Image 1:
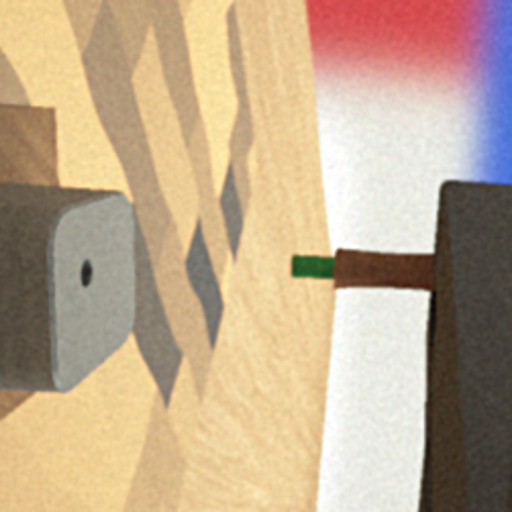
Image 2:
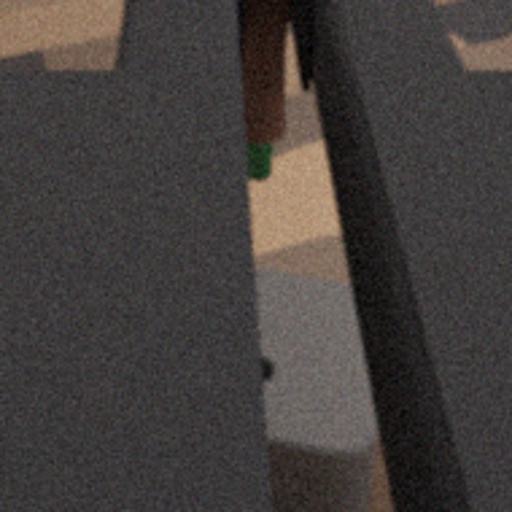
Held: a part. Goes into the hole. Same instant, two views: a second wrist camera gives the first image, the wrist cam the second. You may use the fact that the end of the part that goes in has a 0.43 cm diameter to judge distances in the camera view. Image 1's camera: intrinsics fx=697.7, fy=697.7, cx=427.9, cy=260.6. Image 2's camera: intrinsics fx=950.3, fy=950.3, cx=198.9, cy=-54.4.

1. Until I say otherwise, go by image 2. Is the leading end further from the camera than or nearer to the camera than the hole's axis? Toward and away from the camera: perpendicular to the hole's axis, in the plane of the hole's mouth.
further
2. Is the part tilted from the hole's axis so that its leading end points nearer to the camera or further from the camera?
nearer
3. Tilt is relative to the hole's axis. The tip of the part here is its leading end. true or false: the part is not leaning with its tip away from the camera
true
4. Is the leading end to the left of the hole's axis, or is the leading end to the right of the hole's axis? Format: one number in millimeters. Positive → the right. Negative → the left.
-1
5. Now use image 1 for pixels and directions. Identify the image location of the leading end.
[291, 266]
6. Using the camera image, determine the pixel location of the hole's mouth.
[87, 273]
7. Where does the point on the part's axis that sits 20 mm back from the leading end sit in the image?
[402, 271]
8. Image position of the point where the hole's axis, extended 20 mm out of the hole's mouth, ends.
[206, 280]
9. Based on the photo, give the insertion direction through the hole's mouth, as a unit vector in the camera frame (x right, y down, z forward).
[-1.00, -0.06, -0.06]
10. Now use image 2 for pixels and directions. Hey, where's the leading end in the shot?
[257, 173]
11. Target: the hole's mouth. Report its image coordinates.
[259, 368]
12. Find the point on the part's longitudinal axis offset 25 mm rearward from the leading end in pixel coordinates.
[263, 21]
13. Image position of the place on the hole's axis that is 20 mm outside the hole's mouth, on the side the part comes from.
[263, 271]
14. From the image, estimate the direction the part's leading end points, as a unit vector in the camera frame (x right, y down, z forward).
[-0.01, 0.93, 0.36]
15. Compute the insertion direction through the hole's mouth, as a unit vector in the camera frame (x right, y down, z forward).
[0.00, 0.91, 0.41]
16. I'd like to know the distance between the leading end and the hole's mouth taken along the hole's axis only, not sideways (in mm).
34 mm
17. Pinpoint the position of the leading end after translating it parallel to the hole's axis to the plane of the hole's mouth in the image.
[251, 340]
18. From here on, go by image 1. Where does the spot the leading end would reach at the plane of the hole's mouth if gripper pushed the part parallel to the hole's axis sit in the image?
[99, 253]
